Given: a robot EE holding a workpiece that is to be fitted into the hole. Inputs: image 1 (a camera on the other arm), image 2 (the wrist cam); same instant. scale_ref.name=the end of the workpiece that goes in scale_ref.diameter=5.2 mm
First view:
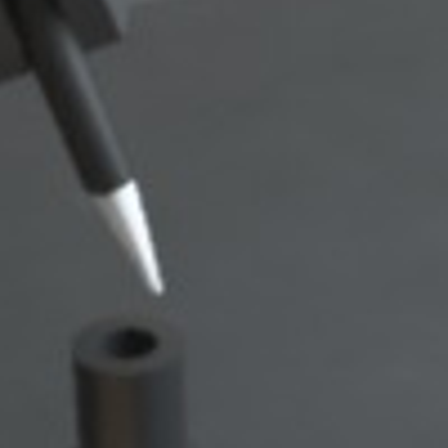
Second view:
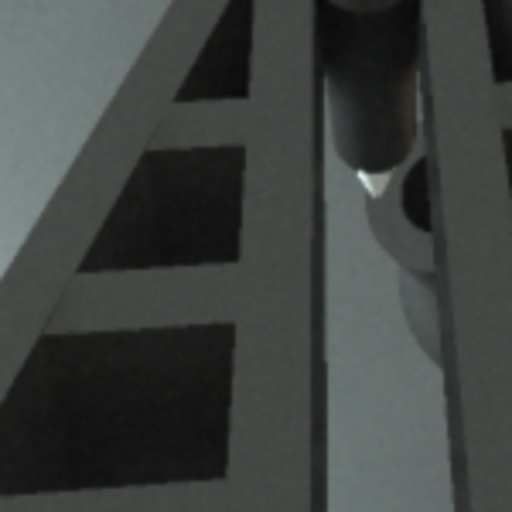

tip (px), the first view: (156, 291)
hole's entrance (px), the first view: (128, 343)
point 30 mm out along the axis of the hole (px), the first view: (117, 128)
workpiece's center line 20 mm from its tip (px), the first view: (98, 153)
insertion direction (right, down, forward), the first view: [-0.03, 0.86, 0.50]
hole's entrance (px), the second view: (441, 190)
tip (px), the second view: (376, 191)
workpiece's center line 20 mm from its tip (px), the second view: (373, 117)
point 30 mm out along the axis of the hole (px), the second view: (321, 56)
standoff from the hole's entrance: 6.4 mm
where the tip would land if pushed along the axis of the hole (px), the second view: (400, 215)
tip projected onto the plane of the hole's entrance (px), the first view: (158, 335)

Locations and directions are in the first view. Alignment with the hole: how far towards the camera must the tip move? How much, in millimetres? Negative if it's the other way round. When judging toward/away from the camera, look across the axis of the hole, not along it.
1.7

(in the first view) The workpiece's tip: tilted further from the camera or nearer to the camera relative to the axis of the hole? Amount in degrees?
5° nearer

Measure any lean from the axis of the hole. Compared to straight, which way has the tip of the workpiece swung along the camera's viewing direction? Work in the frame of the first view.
Toward the camera

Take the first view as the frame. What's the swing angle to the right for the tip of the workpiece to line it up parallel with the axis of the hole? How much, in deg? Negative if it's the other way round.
-19

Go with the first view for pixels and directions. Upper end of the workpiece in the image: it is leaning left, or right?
left

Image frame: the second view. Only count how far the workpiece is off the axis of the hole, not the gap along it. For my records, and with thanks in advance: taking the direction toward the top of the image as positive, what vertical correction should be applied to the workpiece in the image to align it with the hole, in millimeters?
+1.9 mm
